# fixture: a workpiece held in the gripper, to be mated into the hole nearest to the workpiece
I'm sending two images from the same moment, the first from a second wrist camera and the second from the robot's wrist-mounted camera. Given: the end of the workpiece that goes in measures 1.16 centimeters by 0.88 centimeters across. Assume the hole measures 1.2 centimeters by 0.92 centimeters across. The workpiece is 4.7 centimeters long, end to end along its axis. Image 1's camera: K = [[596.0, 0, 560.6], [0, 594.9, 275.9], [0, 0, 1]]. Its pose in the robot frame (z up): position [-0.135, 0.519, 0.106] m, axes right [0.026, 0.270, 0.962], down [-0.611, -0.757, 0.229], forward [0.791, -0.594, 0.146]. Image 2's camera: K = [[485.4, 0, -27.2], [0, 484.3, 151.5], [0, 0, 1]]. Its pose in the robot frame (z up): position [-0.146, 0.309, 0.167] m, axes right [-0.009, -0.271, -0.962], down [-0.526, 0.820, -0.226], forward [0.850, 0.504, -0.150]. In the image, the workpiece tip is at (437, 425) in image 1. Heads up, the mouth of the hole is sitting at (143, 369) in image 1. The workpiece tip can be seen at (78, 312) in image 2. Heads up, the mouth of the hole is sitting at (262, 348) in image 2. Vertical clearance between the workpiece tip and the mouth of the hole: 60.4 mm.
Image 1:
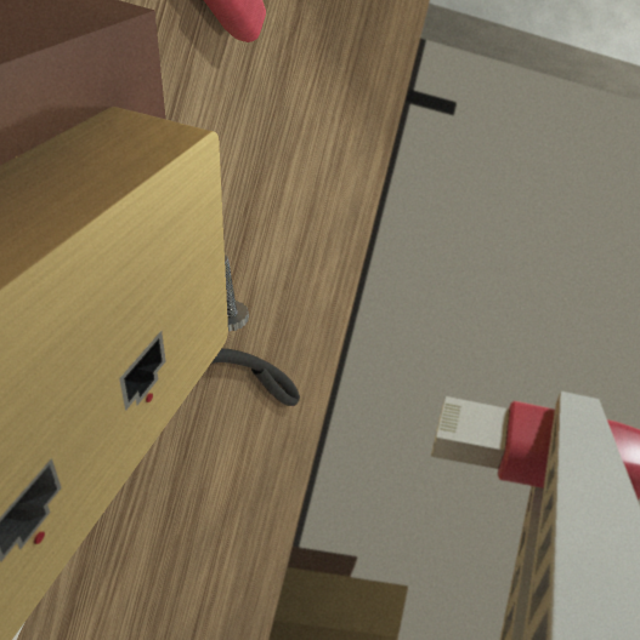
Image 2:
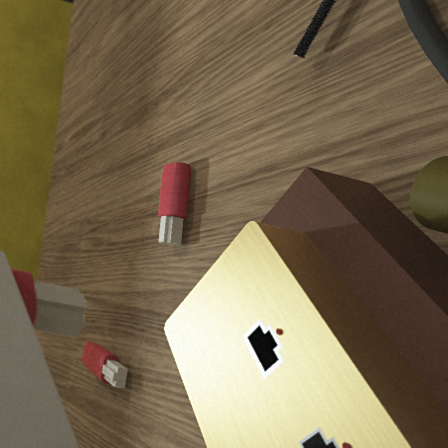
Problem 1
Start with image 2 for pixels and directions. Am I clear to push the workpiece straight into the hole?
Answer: Yes. It's lined up and straight, so push it straight in.

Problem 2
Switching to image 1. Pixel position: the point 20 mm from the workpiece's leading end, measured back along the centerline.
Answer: (526, 442)

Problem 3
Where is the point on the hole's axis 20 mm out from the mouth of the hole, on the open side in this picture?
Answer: (245, 389)

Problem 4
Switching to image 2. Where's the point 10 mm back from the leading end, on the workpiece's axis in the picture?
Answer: (45, 306)

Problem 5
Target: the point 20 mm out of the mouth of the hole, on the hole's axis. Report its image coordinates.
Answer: (203, 337)

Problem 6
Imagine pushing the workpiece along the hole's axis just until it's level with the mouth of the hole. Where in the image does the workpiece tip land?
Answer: (262, 347)

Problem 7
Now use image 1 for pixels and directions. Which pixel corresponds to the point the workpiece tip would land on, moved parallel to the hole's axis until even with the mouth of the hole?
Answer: (144, 368)
